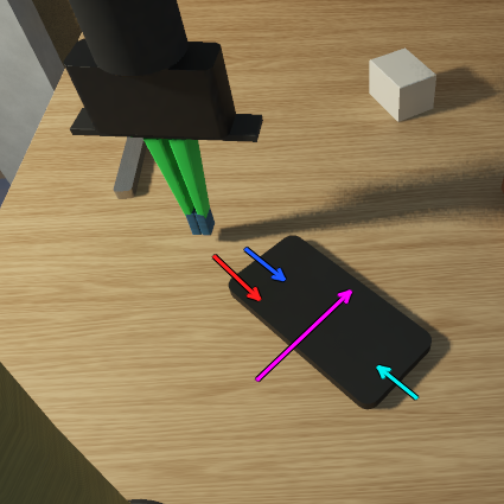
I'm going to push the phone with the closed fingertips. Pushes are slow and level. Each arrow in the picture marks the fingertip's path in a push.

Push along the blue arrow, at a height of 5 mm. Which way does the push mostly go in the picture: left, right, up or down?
right

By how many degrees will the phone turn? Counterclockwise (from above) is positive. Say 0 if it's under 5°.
0
